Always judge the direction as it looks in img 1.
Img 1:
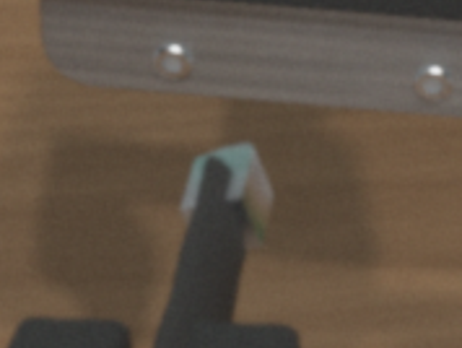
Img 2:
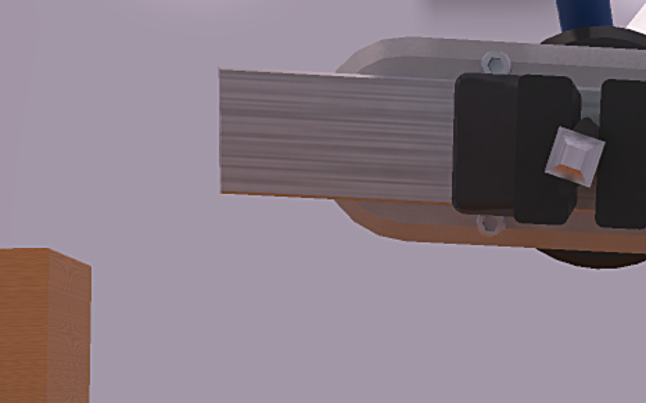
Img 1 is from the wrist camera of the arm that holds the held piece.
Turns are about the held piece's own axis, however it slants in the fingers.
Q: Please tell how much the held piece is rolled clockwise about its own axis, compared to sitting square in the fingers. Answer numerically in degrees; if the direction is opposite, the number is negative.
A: -16

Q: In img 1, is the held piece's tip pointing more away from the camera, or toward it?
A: Away

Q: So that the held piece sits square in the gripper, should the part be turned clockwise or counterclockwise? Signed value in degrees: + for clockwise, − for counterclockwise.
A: 16
